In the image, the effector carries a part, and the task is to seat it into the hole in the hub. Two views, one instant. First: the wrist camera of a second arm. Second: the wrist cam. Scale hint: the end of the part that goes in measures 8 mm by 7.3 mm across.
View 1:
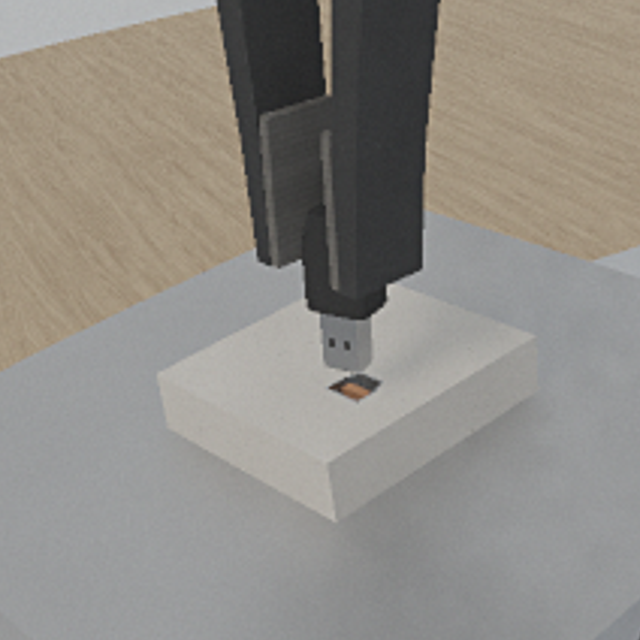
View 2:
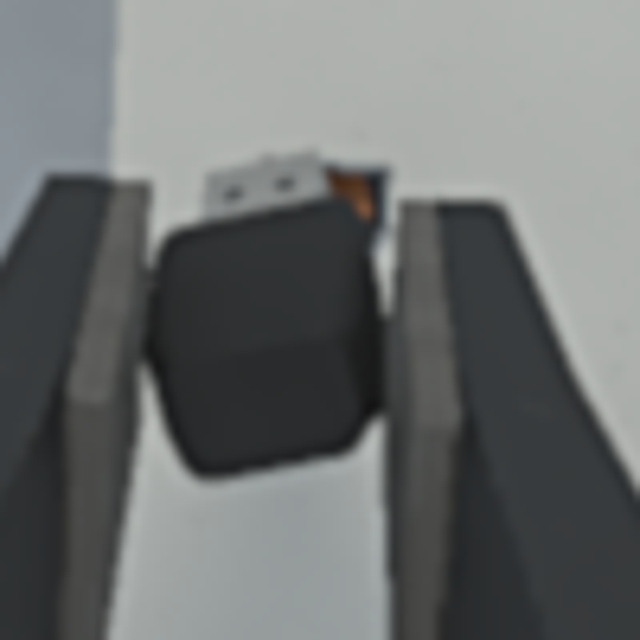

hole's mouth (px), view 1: [356, 386]
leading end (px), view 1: [351, 362]
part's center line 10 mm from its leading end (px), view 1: [347, 315]
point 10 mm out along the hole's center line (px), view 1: [351, 342]
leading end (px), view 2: [274, 207]
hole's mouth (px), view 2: [323, 219]
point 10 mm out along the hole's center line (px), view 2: [324, 267]
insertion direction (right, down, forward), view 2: [0.08, -0.20, 0.98]
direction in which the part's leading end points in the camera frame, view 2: [0.08, -0.24, 0.97]
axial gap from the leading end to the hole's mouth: 8.3 mm
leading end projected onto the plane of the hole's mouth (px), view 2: [275, 170]
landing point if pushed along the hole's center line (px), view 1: [356, 399]

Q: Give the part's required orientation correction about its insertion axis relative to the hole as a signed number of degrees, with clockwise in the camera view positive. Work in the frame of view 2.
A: 17°

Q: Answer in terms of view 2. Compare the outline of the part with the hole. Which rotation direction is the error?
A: Counterclockwise

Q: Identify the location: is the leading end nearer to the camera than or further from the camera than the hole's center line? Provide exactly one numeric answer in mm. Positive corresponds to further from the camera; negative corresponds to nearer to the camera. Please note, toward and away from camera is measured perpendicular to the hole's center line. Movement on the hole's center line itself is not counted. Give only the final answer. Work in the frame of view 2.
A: -3.7

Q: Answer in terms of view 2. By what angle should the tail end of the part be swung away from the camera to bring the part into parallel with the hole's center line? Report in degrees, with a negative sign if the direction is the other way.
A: -2
